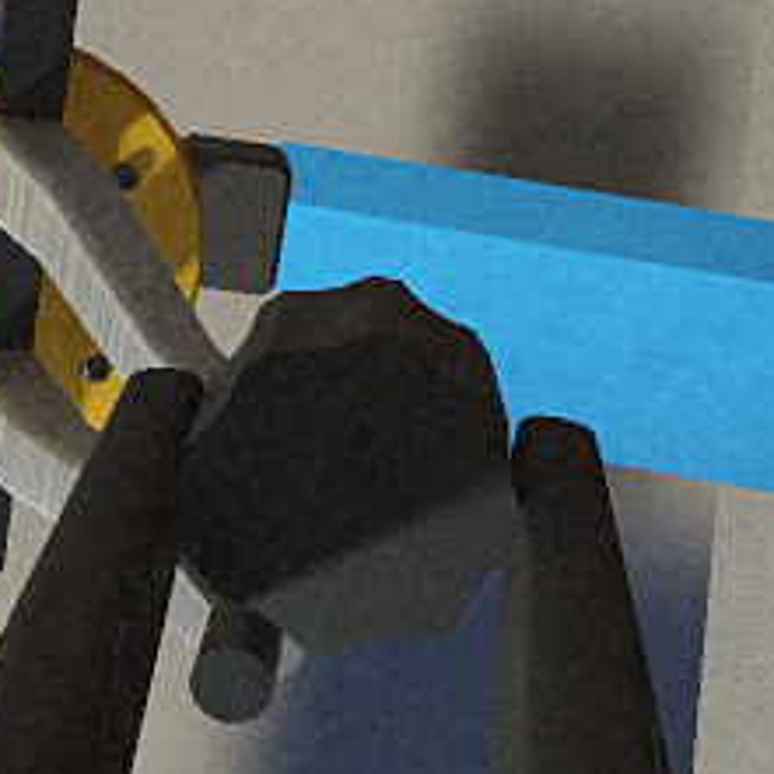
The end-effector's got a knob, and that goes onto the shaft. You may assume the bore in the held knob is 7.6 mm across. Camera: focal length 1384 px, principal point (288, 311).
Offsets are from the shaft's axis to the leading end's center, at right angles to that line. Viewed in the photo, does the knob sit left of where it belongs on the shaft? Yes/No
No
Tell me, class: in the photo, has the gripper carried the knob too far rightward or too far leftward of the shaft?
It has carried it too far rightward.
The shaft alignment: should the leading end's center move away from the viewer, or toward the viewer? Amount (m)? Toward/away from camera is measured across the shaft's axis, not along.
0.0266 m away
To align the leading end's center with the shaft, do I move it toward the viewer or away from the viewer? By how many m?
0.0266 m away
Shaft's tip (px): (231, 686)
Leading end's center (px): (354, 417)
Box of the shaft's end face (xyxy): [189, 648, 273, 723]
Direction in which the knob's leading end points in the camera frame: [0.06, -0.26, 0.96]
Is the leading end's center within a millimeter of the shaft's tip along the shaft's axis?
Yes
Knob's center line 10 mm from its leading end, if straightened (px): (349, 462)
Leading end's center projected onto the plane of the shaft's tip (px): (355, 414)
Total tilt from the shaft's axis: 1.6°
